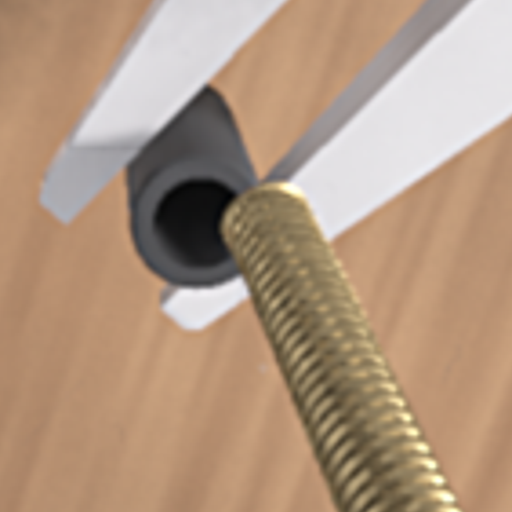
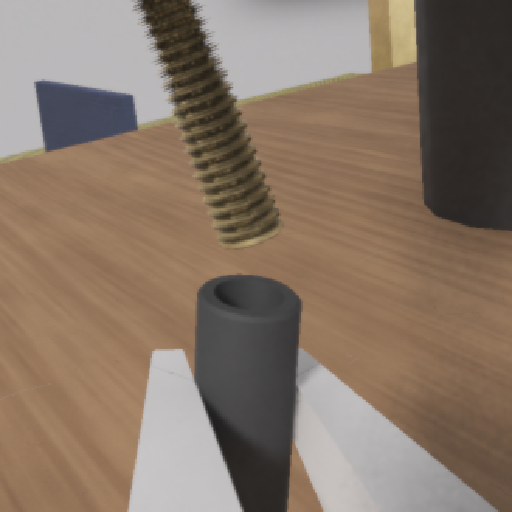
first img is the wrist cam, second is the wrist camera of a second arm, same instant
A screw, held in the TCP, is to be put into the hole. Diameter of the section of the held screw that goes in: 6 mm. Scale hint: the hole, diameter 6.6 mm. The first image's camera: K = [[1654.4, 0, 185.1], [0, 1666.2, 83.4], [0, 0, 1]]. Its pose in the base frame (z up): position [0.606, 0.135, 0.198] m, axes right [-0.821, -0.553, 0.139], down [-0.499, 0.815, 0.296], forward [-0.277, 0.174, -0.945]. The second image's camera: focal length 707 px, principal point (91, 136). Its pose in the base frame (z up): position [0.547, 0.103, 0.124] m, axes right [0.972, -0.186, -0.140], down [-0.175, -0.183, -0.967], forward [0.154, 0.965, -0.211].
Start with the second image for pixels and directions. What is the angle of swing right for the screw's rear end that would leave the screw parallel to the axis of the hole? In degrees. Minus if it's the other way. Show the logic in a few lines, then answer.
Tip at (252, 236)
20 mm back along its center line: (172, 19)
If it were straight, that would be at (264, 2)
The difference has a component of 91.7 px left
At about 12.31 px/mm, that's 91.7 / 12.31 = 7.4 mm
Its rear end leans asin(7.4 / 20) = 22° that way, so its tip points right
=> +22
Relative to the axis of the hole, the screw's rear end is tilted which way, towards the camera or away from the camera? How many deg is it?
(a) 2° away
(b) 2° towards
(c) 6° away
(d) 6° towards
a
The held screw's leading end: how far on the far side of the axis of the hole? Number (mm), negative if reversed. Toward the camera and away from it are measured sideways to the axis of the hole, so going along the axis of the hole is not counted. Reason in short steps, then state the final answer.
The second image: tip at (252, 236), hole at (248, 293)
The first image: tip at (266, 218), hole at (200, 223)
Let g be the gap along the axis, d the offset away from the second image's camera, and s the offset to the right in the second image
s ≈ 0.0 mm
In the second image it looks 4.9 mm out along the axis: 0.9 g + 0.43 d = 4.9
In the first image it looks 4.2 mm across the axis (right is positive): -0.94 d - 0.33 s = 4.2
Solving: g = 7.6 mm, d = -4.5 mm
=> -4.5
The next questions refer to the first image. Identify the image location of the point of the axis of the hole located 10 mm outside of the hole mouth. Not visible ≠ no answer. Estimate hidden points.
(210, 267)
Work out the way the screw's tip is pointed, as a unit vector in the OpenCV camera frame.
[-0.22, -0.51, 0.83]
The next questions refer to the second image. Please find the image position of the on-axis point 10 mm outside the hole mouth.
(253, 194)
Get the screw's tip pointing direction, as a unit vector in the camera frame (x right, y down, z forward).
[0.36, 0.93, 0.09]
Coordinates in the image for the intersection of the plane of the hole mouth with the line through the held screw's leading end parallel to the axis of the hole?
(247, 316)
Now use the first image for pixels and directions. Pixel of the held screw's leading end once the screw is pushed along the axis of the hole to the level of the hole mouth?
(255, 188)
